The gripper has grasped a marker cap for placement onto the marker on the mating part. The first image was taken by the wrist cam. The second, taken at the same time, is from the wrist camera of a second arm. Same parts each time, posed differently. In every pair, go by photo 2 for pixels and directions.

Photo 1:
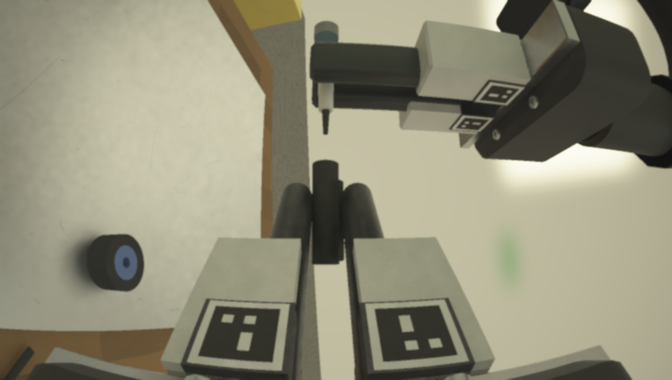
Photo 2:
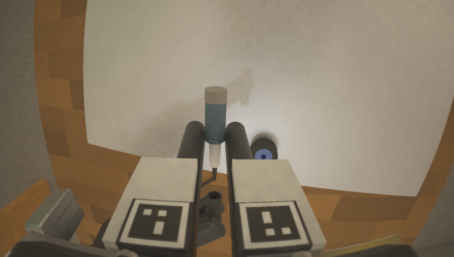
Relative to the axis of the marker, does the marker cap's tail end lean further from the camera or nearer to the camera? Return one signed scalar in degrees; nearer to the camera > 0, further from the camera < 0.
0
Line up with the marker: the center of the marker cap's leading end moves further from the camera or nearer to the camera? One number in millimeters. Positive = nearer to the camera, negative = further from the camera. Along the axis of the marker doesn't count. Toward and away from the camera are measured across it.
0.0

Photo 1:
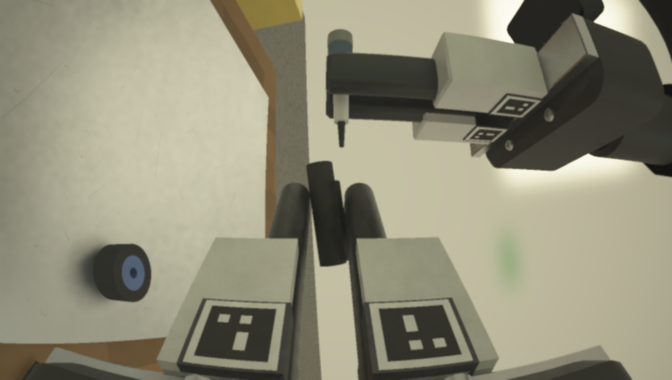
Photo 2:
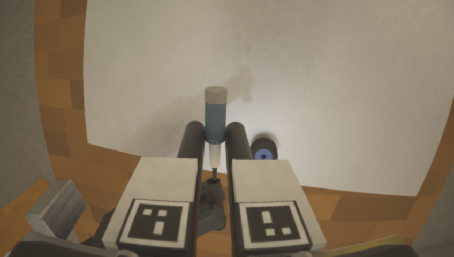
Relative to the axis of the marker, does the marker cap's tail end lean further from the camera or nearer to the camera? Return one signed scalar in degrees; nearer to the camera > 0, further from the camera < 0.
8
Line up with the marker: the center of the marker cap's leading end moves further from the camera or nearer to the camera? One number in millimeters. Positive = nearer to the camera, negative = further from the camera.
8.2

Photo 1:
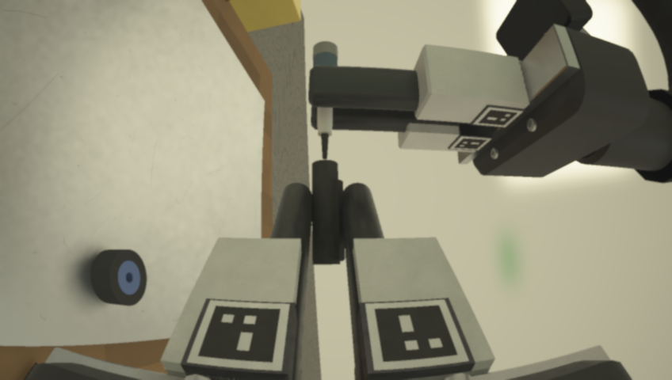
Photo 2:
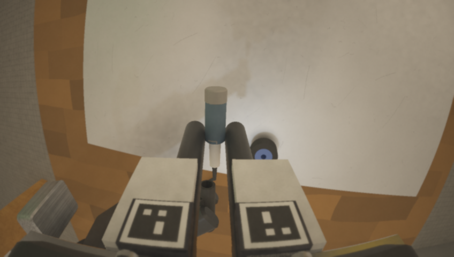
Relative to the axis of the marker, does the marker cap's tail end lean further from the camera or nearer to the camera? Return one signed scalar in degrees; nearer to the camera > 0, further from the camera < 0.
1
